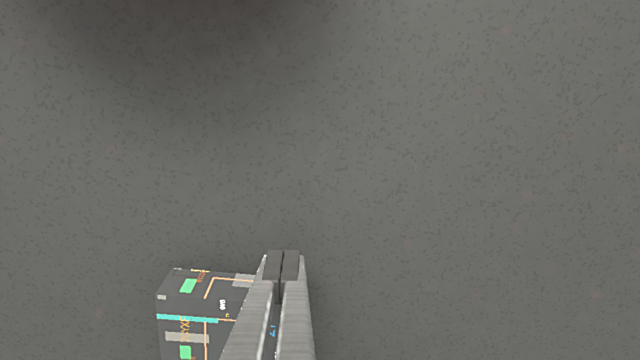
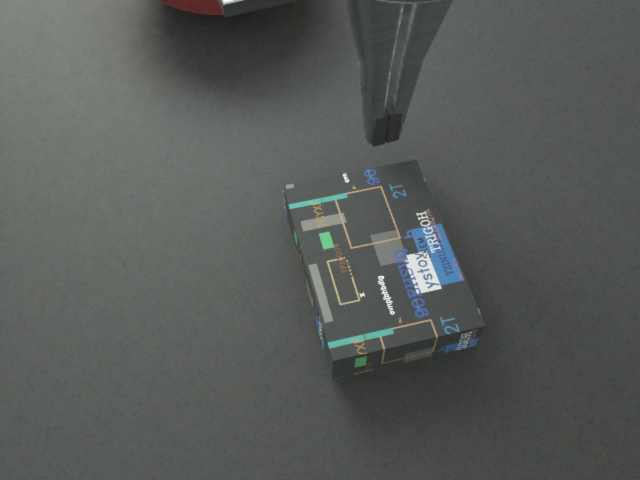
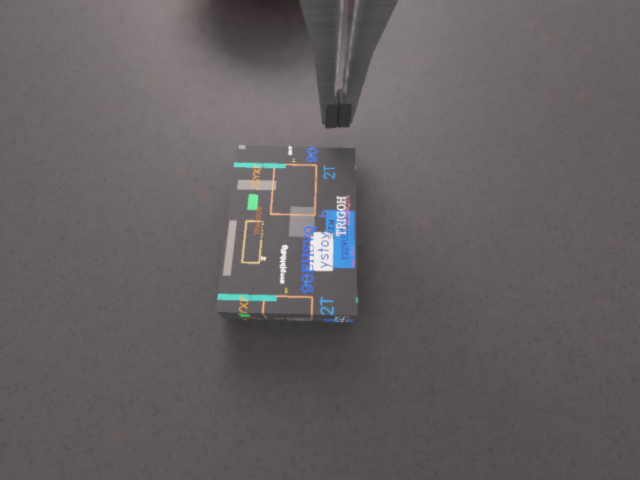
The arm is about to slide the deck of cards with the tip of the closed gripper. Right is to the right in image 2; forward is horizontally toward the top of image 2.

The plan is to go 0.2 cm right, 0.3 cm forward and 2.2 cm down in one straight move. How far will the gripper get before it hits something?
About 1.3 cm
